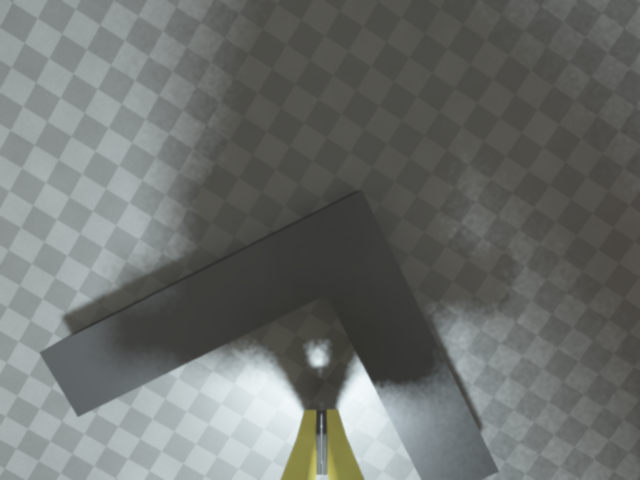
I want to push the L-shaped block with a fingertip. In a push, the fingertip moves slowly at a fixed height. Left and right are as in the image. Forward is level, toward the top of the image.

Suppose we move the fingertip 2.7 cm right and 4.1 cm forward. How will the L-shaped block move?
It slides, and turns counterclockwise by about 20° (seen from above).
